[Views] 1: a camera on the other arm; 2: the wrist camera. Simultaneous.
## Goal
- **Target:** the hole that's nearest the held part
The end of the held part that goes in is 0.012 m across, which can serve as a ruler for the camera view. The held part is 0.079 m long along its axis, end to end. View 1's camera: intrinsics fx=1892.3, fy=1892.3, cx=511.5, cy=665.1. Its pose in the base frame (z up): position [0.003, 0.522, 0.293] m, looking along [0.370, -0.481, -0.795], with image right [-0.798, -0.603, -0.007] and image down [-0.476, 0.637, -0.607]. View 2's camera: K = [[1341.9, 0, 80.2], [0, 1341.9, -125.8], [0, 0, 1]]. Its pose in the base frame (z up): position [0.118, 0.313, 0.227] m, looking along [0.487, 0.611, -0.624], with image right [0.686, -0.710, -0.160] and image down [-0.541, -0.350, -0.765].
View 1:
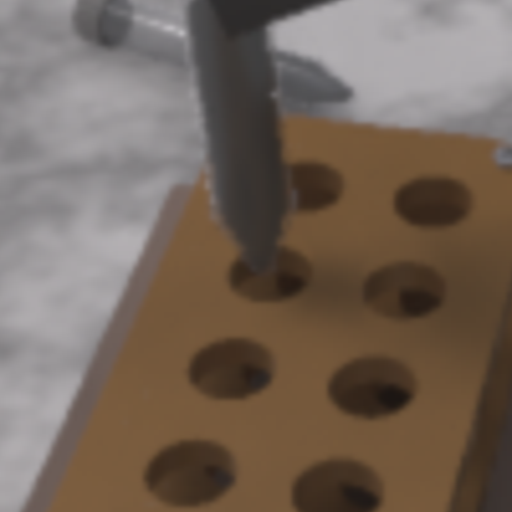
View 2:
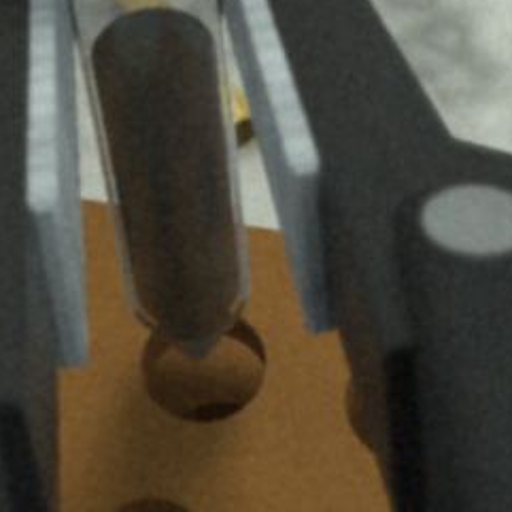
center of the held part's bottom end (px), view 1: [262, 269]
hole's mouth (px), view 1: [269, 273]
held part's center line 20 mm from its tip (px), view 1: [246, 157]
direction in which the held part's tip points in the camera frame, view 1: [0.01, 0.63, 0.78]
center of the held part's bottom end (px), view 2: [197, 346]
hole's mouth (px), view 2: [202, 362]
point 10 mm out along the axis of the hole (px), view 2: [192, 306]
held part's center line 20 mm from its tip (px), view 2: [179, 227]
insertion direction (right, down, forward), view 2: [0.16, 0.76, 0.62]
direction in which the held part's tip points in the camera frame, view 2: [0.14, 0.77, 0.63]
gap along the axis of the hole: 1 mm
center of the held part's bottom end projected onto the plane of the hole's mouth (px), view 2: [198, 353]
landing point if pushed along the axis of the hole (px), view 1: [263, 276]
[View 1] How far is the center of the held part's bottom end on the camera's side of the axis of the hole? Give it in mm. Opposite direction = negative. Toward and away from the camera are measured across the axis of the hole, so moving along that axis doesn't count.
0
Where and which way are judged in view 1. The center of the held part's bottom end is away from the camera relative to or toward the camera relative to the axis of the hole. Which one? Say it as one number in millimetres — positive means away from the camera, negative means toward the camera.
0
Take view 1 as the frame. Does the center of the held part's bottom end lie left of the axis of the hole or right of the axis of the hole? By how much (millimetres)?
1 mm left
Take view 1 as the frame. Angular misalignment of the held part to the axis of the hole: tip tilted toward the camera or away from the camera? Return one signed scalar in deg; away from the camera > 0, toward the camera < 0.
-1
